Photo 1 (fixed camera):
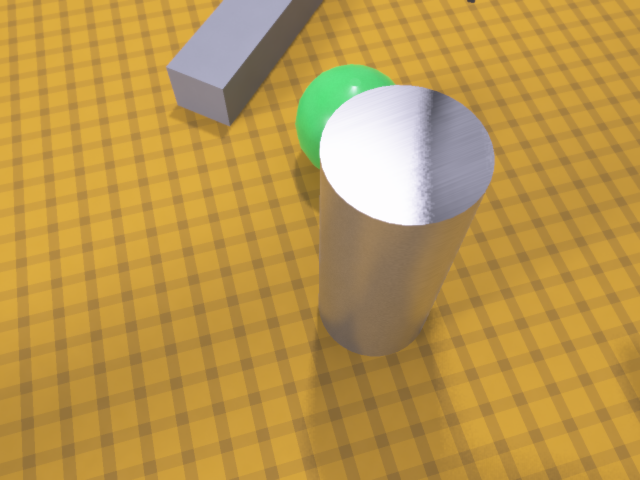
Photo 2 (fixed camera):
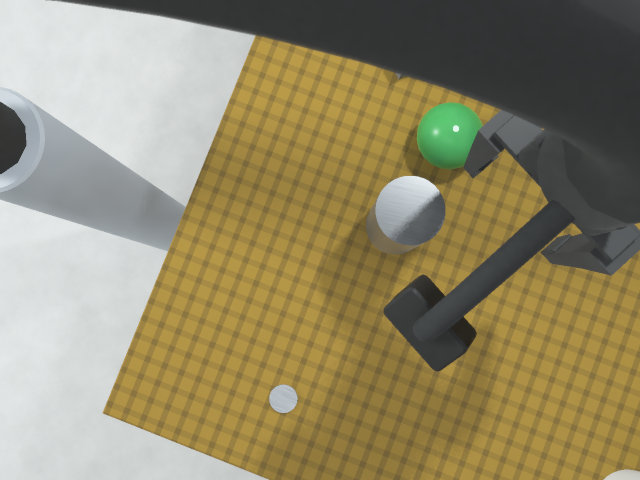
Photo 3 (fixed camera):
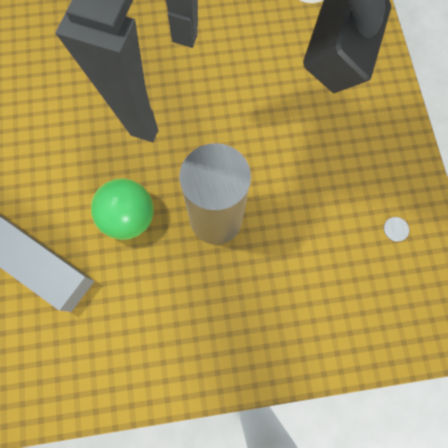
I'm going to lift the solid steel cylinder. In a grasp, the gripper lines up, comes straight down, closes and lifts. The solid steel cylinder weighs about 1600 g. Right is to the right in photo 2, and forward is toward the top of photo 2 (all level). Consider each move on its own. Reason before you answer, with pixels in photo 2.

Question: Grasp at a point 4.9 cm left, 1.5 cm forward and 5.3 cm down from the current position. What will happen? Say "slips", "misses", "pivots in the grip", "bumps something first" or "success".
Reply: Open fingertips: [400, 162] and [461, 229]
Their height above the table: 7.5 cm
Way in: clear.
The fingers overlap it by 3.7 cm from their tips.
They meet a corner or a slope.
That's too steep for friction to hold.
Answer: slips

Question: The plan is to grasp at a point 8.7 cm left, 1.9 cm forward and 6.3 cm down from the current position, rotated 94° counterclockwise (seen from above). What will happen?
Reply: Open fingertips: [347, 224] and [409, 161]
Their height above the table: 6.6 cm
Way in: clear.
The fingers overlap it by 4.6 cm from their tips.
They meet a corner or a slope.
That's too steep for friction to hold.
Answer: It slips out as the fingers close.
